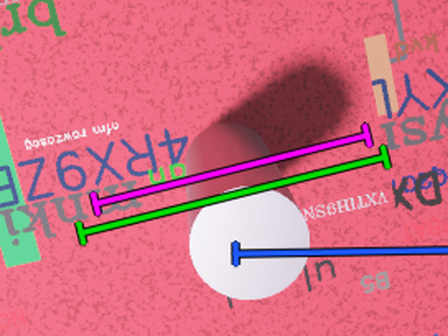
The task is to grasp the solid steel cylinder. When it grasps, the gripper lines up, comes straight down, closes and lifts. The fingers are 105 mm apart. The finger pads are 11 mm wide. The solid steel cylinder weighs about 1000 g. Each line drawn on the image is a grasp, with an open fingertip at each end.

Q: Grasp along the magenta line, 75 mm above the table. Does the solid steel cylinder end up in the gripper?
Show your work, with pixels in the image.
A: Open fingertips: (95, 203) and (367, 135)
Way in: clear.
The fingers overlap it by 21 mm from their tips.
They meet a corner or a slope.
That's too steep for friction to hold.
Answer: No
